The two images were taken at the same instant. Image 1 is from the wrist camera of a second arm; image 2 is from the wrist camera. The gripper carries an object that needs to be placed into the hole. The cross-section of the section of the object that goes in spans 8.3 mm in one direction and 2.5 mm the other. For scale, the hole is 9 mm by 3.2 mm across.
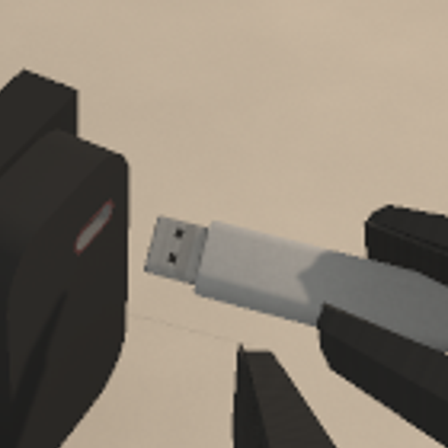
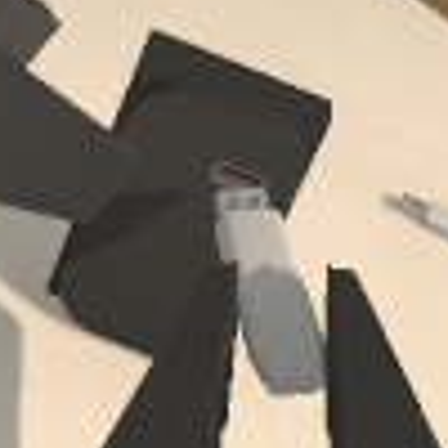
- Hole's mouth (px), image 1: (94, 226)
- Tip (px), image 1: (151, 243)
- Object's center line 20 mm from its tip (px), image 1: (300, 282)
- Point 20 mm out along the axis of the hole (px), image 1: (224, 283)
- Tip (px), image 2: (239, 195)
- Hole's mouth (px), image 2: (239, 180)
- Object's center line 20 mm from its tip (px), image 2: (265, 279)
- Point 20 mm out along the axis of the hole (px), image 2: (232, 237)
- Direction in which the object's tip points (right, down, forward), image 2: [-0.15, -0.46, 0.87]
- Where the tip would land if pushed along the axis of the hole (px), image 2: (242, 171)
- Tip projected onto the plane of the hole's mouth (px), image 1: (93, 218)
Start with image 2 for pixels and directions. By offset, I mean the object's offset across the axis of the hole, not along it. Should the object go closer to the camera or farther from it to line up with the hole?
Farther
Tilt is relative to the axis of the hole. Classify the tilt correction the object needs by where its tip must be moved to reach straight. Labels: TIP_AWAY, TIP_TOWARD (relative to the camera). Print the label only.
TIP_AWAY
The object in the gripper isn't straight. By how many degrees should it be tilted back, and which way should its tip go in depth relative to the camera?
10°, tip away from the camera
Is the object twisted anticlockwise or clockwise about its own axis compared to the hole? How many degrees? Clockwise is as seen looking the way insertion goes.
21° anticlockwise
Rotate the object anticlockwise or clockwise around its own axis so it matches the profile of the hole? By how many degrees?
21° clockwise
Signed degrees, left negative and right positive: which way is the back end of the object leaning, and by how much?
+15°
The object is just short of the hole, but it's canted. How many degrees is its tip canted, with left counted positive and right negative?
+15°
